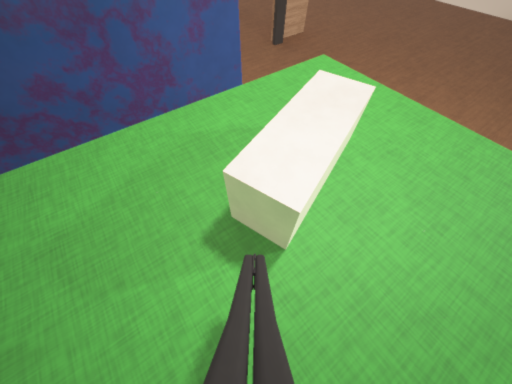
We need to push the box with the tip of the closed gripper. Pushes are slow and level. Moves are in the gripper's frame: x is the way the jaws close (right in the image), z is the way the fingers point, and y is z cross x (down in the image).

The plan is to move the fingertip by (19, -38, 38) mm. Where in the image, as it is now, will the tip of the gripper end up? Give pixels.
(283, 183)

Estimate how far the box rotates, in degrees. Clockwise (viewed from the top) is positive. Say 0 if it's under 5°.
0

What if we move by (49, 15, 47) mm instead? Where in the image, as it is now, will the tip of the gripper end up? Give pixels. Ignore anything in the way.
(316, 249)

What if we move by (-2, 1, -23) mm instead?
(249, 290)

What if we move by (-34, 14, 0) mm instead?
(194, 281)

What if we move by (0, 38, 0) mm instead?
(253, 318)

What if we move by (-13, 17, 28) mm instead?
(237, 261)

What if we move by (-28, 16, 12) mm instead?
(209, 273)

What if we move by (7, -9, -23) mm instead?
(269, 271)

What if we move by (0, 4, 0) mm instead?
(254, 267)
